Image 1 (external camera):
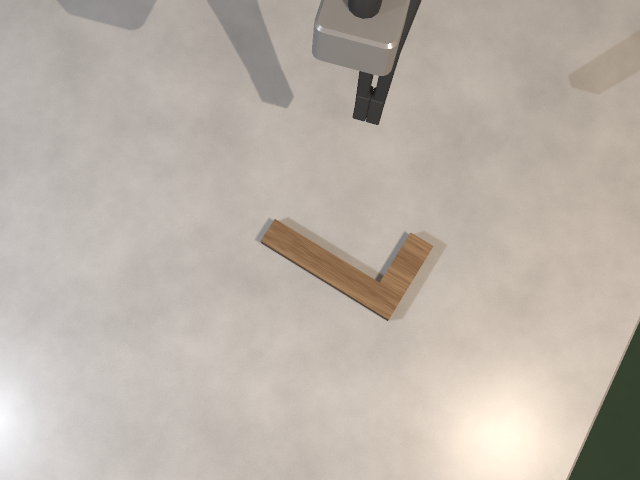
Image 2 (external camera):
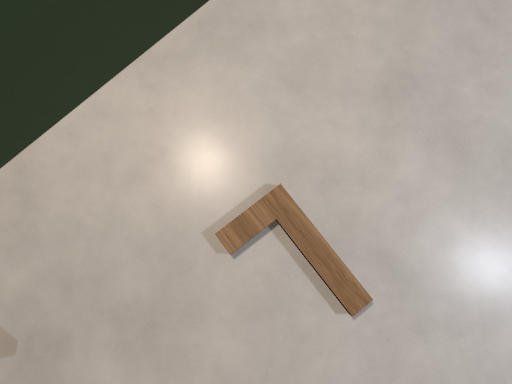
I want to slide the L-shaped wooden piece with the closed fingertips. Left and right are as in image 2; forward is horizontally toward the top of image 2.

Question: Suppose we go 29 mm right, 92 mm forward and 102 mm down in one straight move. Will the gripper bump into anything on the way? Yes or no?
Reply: No
